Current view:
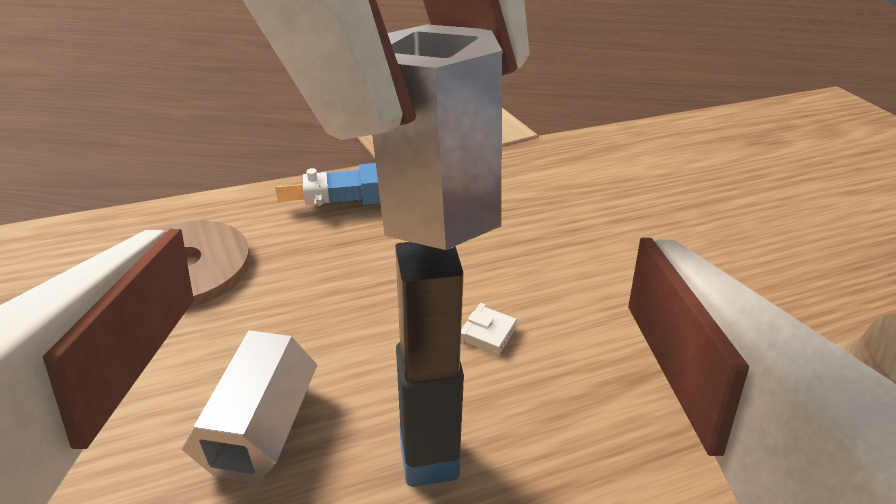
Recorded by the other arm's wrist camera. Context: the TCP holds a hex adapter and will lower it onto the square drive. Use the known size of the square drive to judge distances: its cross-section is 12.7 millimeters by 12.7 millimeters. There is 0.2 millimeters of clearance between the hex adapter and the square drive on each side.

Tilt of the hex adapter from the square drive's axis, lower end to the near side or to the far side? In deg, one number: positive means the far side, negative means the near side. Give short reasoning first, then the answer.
If it were straight, the hex adapter would be seen about 55° from end-on
It's seen about 59° from end-on
Its top leans 59 - 55 = 4° to the far side, so its lower end points to the near side
=> -4

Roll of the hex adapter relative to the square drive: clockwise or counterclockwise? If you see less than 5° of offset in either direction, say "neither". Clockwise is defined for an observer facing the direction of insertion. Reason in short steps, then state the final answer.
Across its lower end, its midline runs from (388, 204) to (497, 226)
Matched to the square drive, that would run from (380, 223) to (499, 207)
So it's rolled about 36° clockwise
=> Clockwise

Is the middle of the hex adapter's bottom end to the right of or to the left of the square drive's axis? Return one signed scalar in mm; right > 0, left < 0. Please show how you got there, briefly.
Lower end at (440, 215), square drive at (428, 258)
Gap along the axis ≈ 8.9 mm
Pushed straight on, it lands at (440, 249)
Its miss has a component of 12.0 px right
Scale that way ≈ 4.76 px/mm
Offset = 12.0 / 4.76 = 2.5 mm
=> 2.5

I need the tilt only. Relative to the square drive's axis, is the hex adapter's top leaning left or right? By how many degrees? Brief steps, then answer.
Lower end at (440, 215)
30 mm back along its center line: (432, 68)
If it were straight, that would be at (442, 73)
The difference has a component of 10.2 px left
At about 5.75 px/mm, that's 10.2 / 5.75 = 1.8 mm
Its top leans asin(1.8 / 30) = 3° that way, so its lower end points right
=> 3° left

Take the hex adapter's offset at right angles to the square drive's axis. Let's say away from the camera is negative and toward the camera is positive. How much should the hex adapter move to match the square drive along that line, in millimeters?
+3.2 mm

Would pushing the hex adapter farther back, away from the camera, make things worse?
Yes
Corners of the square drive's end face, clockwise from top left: (394, 243), (452, 237), (464, 275), (401, 282)
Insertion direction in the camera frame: [-0.02, 0.78, 0.63]
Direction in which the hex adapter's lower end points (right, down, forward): [0.04, 0.82, 0.56]
